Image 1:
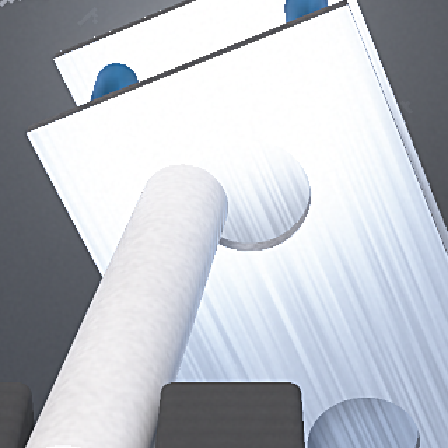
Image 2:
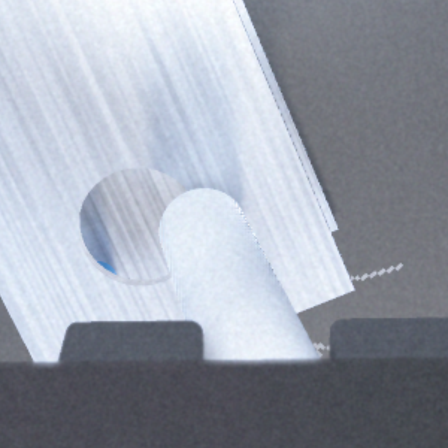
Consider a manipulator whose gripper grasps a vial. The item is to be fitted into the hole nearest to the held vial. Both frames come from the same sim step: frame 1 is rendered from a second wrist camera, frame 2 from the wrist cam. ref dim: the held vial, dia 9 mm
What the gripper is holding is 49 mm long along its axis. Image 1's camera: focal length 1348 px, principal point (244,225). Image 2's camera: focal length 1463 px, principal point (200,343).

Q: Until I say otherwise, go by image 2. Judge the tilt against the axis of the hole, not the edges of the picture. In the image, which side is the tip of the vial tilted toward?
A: Left
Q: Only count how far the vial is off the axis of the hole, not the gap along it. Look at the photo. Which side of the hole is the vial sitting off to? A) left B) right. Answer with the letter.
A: B
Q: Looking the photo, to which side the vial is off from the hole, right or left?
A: Right
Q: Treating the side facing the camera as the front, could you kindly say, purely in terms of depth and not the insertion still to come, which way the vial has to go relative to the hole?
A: Toward the back
